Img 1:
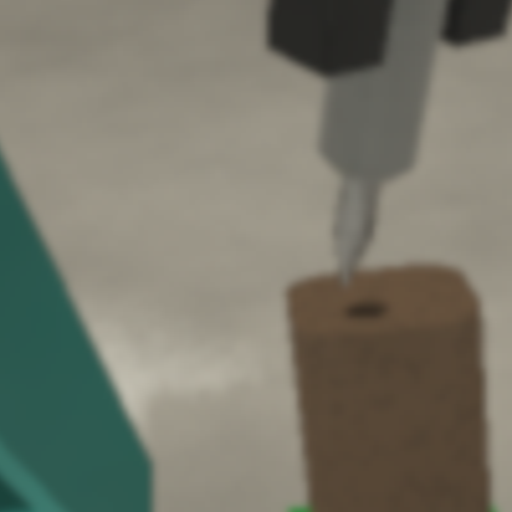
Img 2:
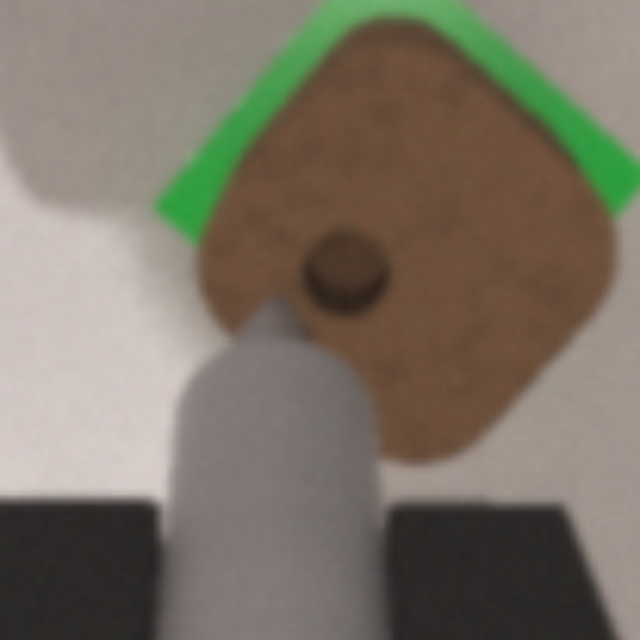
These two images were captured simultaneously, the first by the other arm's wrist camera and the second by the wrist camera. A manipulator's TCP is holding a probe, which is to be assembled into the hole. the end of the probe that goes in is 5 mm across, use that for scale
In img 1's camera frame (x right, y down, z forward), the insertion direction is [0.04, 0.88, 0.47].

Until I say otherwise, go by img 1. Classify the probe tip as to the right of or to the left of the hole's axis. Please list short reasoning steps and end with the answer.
Tip at [344, 285], hole at [367, 308]
Gap along the axis ≈ 4.6 mm
Pushed straight in, it lands at [347, 320]
Its miss has a component of 20.6 px left
Scale that way ≈ 7.84 px/mm
Offset = 20.6 / 7.84 = 2.6 mm
Answer: Left

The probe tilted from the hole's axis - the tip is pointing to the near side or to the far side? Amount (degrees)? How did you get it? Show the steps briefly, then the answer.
If it were straight, the probe would be seen about 71° from end-on
It's seen about 62° from end-on
Its tail end leans 71 - 62 = 9° to the near side, so its tip points to the far side
Answer: Far side, 9 degrees

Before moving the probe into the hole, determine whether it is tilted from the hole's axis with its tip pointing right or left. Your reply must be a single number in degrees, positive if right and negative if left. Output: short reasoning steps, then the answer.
Tip at [344, 285]
20 mm back along its center line: [368, 138]
If it were straight, that would be at [329, 127]
The difference has a component of 38.0 px right
At about 8.43 px/mm, that's 38.0 / 8.43 = 4.5 mm
Its tail end leans asin(4.5 / 20) = 13° that way, so its tip points left
Answer: -13

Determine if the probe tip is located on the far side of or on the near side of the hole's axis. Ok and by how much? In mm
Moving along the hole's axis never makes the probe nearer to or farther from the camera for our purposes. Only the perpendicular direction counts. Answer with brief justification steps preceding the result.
Tip at [344, 285], hole at [367, 308]
Gap along the axis ≈ 4.6 mm
Pushed straight in, it lands at [347, 320]
Its miss has a component of 10.2 px to the near side
Scale that way ≈ 2.74 px/mm
Offset = 10.2 / 2.74 = 3.7 mm
Answer: Near side, 3.7 mm
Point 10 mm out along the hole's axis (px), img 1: [360, 234]
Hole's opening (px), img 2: [345, 275]
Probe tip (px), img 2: [276, 296]
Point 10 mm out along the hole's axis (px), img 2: [343, 301]
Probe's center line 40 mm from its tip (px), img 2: [272, 636]
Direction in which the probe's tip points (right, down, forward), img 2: [-0.03, -0.52, 0.85]
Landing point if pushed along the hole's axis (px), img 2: [279, 284]

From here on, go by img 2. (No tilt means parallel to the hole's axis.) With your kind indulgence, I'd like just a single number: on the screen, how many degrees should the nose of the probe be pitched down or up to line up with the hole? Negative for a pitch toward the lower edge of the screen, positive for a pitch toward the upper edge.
-16°
